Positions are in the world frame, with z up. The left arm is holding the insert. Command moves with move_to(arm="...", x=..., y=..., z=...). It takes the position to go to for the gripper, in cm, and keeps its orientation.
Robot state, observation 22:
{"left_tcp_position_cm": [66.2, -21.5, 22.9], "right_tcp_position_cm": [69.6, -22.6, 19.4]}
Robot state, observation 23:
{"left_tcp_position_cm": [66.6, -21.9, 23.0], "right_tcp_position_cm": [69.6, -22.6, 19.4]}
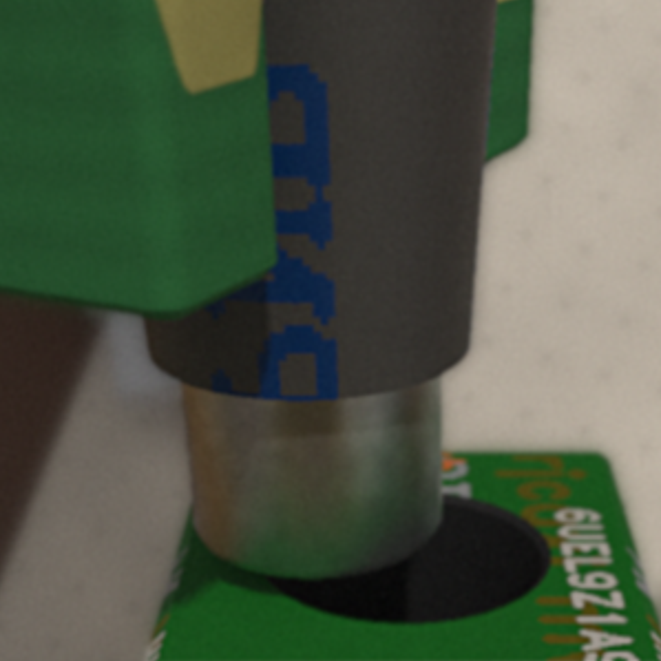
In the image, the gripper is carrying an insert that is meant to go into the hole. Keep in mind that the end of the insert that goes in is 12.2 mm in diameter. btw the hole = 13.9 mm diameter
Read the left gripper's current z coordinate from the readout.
23.0

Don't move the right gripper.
move_to(arm="right", x=69.6, y=-22.6, z=19.4)
